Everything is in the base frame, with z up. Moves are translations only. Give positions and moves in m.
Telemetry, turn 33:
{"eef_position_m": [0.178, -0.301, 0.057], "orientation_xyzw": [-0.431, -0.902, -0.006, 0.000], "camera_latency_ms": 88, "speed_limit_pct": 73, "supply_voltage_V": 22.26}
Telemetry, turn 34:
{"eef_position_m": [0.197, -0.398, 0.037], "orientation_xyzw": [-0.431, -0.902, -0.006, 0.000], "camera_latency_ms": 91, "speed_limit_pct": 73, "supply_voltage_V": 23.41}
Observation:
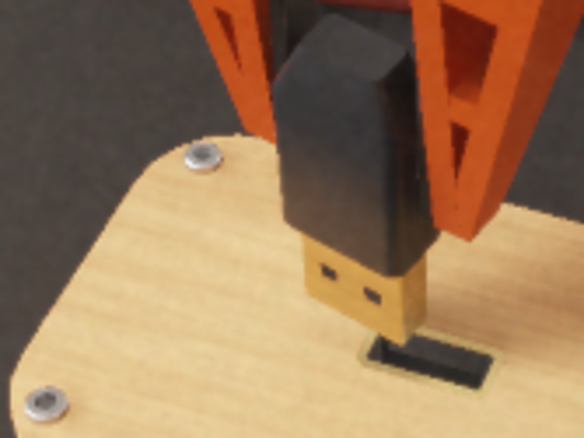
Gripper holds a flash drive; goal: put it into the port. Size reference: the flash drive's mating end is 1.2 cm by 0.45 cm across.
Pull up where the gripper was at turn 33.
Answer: [0.178, -0.301, 0.057]

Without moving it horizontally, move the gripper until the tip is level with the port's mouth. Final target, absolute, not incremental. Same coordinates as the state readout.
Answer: [0.197, -0.398, 0.032]
